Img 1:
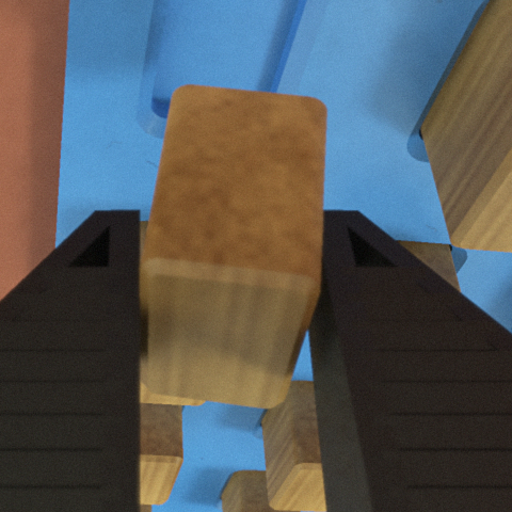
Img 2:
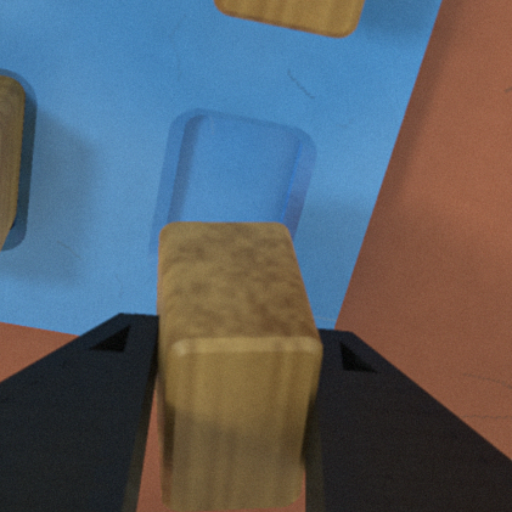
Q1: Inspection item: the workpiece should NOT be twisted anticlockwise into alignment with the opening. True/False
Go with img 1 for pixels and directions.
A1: True

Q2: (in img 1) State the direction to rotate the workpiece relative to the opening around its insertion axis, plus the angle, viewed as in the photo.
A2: clockwise, 7°

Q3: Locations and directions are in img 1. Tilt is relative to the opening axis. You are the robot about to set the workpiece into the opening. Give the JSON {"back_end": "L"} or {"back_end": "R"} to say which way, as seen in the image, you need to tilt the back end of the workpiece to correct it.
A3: {"back_end": "R"}

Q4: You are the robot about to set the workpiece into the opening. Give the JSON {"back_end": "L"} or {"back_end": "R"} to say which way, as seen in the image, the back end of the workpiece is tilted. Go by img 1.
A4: {"back_end": "L"}

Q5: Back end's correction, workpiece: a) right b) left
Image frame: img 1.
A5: a

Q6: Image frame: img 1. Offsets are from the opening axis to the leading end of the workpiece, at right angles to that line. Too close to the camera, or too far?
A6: Too close.

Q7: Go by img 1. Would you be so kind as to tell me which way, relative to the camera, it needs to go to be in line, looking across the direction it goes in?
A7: Away from the camera
